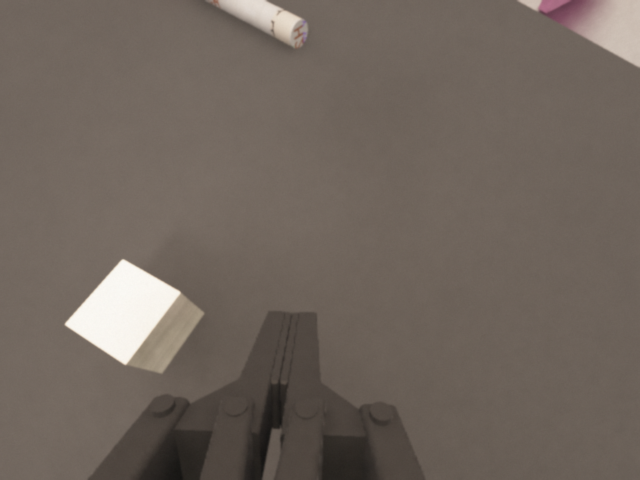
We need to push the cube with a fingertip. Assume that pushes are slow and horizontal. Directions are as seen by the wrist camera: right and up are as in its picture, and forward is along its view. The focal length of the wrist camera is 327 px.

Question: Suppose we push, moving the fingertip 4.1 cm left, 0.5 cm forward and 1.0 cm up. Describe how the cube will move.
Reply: It slides, and turns counterclockwise by about 20° (seen from above).

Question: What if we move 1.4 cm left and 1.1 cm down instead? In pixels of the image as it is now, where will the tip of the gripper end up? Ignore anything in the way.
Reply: (248, 364)

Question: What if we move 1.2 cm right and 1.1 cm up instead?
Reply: (328, 299)
